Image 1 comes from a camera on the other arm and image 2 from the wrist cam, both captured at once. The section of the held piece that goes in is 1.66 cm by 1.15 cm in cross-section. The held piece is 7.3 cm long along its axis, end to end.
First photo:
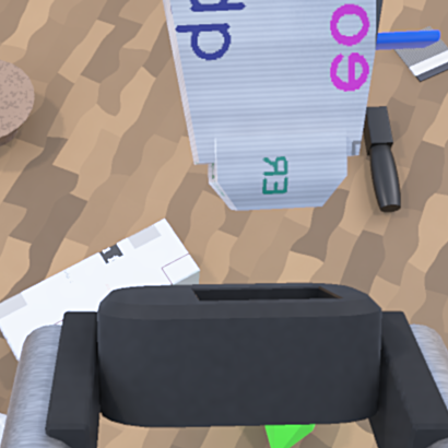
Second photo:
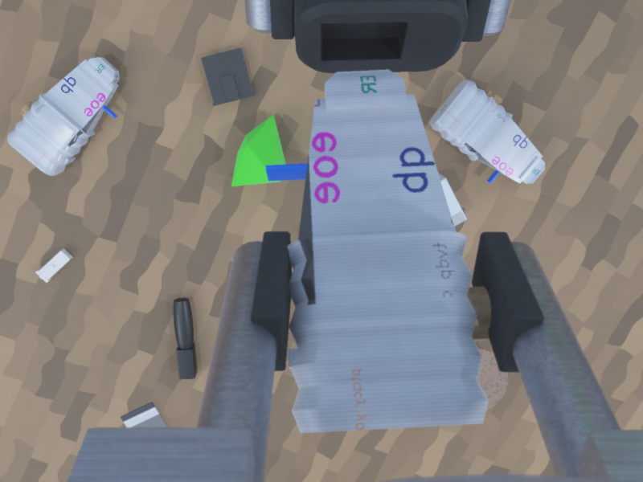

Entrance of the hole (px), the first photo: (263, 292)
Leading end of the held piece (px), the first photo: (274, 207)
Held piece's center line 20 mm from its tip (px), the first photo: (271, 54)
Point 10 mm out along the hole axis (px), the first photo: (263, 222)
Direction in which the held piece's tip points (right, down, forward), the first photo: [0.05, 0.98, 0.17]
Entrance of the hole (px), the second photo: (362, 43)
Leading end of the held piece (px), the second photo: (361, 80)
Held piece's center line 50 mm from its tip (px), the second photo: (379, 304)
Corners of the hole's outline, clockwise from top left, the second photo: (321, 24), (407, 22), (400, 60), (321, 61)
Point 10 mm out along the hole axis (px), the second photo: (364, 80)
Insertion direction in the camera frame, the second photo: [-0.02, -0.95, 0.30]
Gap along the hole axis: 12.0 mm
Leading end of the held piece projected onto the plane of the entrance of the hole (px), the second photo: (359, 34)
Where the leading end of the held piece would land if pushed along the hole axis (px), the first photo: (273, 295)
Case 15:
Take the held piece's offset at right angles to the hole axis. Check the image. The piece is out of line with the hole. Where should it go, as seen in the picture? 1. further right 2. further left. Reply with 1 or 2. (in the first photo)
2
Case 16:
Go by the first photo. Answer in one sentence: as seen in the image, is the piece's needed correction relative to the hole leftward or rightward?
Its needed correction is leftward.
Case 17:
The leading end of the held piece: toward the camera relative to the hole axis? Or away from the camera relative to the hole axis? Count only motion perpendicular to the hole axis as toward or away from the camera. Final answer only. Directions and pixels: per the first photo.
Toward
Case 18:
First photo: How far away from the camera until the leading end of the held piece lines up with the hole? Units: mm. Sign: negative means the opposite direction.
+3.0
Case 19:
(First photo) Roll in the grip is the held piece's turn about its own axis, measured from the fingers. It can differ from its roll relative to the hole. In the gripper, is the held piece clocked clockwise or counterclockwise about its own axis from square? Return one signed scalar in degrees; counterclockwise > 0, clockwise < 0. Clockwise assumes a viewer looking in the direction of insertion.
0
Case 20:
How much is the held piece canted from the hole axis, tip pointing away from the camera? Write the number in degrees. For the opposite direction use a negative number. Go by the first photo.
0
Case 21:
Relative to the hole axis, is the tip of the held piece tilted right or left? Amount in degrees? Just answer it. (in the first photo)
Right, 2°
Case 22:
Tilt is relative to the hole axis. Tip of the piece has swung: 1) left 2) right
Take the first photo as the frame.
2
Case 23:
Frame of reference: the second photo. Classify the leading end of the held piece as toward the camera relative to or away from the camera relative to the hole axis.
Toward
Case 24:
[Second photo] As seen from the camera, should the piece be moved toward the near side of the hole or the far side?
far
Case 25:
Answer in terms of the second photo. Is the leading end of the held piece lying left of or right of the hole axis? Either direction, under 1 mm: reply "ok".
ok
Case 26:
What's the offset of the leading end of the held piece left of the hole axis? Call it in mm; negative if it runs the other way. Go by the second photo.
+0.7
